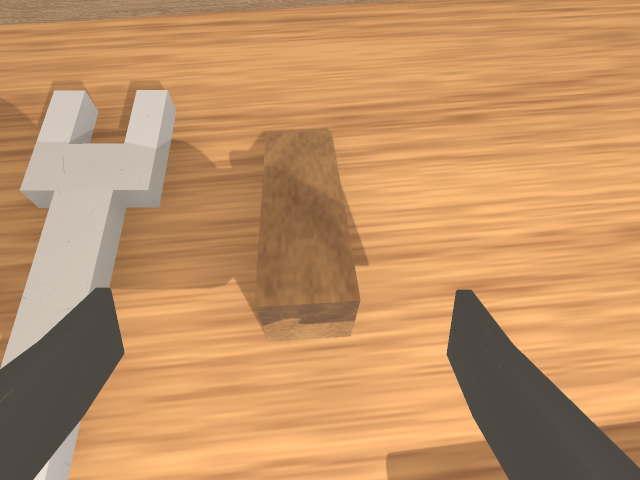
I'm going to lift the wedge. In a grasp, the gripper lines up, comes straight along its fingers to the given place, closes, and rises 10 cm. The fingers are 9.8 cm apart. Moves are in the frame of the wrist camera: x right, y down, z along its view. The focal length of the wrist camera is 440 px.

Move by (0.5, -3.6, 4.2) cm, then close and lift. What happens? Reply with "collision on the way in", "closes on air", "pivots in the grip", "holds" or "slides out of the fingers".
holds

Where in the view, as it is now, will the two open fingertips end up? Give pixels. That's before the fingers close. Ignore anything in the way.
(181, 210) and (433, 211)
